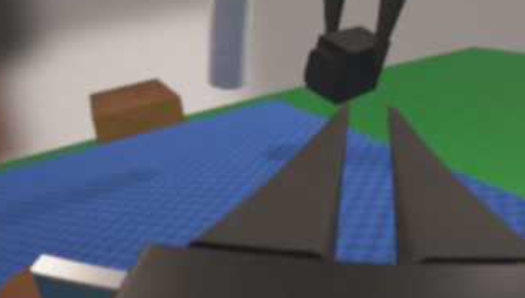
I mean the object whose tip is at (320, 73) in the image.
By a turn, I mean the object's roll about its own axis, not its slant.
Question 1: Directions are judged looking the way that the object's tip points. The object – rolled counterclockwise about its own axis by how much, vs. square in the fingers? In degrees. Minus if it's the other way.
17

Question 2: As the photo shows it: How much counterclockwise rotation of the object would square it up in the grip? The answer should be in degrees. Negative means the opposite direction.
17

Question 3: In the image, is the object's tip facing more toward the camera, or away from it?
toward

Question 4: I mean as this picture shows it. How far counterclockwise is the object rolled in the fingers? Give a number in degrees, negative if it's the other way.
-17
